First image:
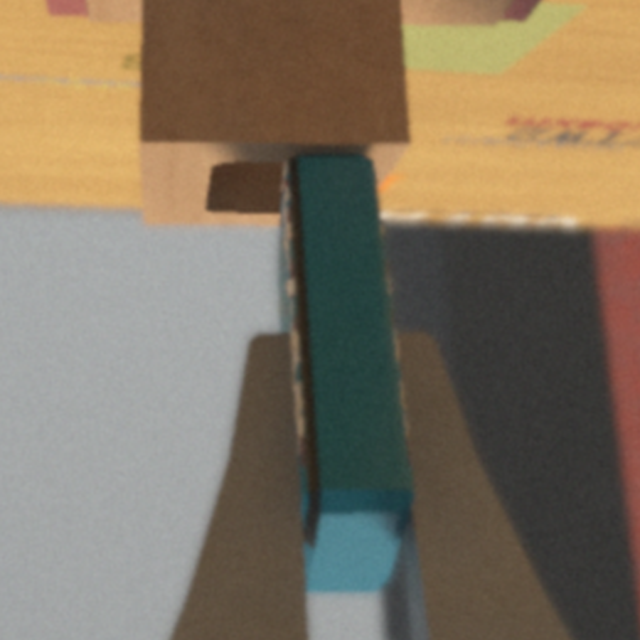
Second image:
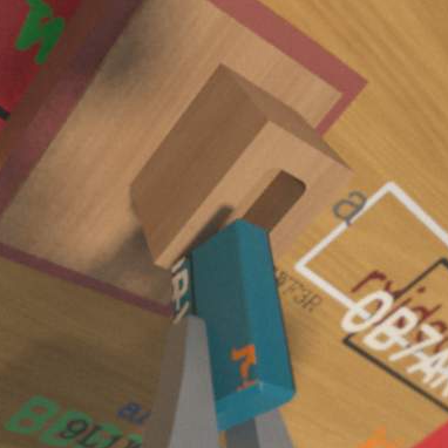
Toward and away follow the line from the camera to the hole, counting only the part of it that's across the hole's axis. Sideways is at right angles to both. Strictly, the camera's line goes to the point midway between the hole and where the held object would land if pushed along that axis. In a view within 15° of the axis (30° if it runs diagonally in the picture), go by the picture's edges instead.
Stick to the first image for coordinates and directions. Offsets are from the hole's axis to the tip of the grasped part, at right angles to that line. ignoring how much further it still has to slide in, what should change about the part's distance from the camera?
make it farther

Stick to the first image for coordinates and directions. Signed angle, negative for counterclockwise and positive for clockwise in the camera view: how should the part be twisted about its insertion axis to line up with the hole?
2.2°

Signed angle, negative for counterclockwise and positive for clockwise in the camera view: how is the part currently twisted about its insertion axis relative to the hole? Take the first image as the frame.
-2.2°

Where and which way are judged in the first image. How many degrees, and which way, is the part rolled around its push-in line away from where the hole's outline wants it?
2.2° counterclockwise.

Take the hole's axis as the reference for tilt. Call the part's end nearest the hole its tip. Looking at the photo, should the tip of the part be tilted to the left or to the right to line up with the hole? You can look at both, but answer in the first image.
To the right.

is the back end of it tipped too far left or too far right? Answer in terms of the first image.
right

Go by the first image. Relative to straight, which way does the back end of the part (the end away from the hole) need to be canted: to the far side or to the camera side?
Far side

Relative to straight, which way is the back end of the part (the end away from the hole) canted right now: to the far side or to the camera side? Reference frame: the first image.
Camera side

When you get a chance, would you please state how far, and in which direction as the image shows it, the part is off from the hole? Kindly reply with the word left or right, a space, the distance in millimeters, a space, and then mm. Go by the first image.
right 4.4 mm
